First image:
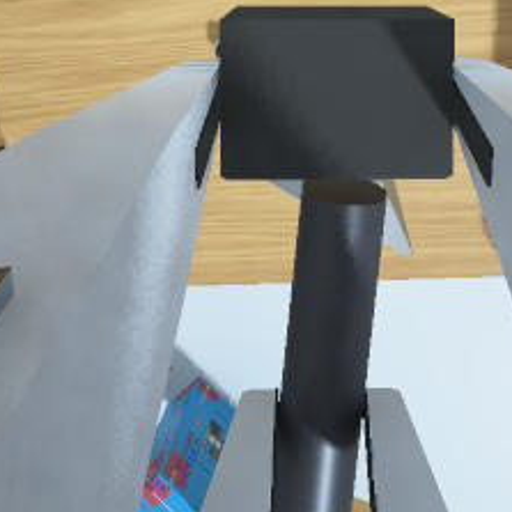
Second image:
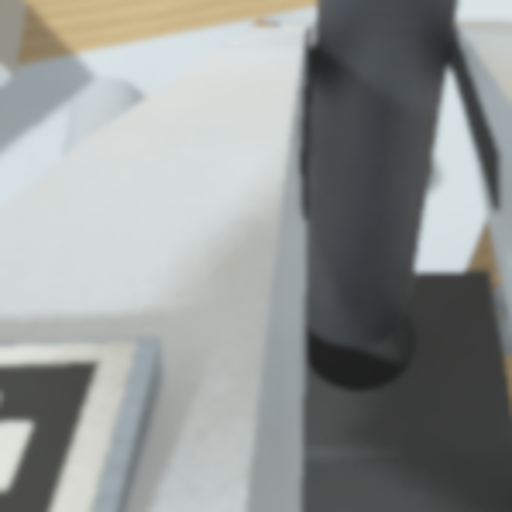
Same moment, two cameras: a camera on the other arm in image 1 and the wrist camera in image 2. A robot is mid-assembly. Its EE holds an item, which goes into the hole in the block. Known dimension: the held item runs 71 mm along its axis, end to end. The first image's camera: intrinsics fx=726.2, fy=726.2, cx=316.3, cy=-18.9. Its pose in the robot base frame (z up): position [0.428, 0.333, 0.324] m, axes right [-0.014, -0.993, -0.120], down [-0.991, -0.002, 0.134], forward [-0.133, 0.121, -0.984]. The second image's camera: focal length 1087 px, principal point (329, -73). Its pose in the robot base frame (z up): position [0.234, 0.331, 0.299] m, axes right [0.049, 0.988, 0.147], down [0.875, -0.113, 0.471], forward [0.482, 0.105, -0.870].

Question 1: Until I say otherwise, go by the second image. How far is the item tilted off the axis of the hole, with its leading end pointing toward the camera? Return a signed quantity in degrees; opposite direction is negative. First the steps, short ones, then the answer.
If it were straight, the item would be seen about 37° from end-on
It's seen about 39° from end-on
Its tail end leans 39 - 37 = 2° away from the camera, so its leading end points toward the camera
=> 2
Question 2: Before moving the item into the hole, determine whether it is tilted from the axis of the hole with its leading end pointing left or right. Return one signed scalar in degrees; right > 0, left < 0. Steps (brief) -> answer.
Leading end at (351, 297)
50 mm back along its center line: (382, 41)
If it were straight, that would be at (342, 48)
The difference has a component of 40.7 px right
At about 7.72 px/mm, that's 40.7 / 7.72 = 5.3 mm
Its tail end leans asin(5.3 / 50) = 6° that way, so its leading end points left
=> -6
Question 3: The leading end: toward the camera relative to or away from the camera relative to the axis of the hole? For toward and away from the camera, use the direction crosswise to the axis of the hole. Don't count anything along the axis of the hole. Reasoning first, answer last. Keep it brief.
The second image: leading end at (351, 297), hole at (358, 339)
The first image: leading end at (344, 189), hole at (341, 153)
Let g be the gap along the axis, d the offset away from the second image's camera, and s the offset to the right in the second image
s ≈ -0.9 mm
In the second image it looks 6.1 mm out along the axis: 0.58 g + 0.82 d = 6.1
In the first image it looks 7.4 mm out along the axis: 0.96 g - 0.27 d + 0.01 s = 7.4
Solving: g = 8.2 mm, d = 1.7 mm
=> away
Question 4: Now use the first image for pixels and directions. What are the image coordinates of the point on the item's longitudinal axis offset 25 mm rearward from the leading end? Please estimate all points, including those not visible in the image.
(332, 303)
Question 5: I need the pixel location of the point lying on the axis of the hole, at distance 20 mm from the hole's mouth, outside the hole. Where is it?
(341, 248)
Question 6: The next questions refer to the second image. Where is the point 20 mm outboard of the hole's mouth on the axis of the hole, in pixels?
(355, 255)
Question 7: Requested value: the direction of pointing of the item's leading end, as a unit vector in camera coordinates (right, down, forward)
[-0.07, 0.84, 0.53]
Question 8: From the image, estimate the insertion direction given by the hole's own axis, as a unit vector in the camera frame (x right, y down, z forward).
[0.04, 0.83, 0.56]
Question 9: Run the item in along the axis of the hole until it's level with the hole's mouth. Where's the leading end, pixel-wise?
(353, 329)
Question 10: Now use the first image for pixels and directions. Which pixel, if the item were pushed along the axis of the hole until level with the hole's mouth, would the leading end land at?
(344, 150)
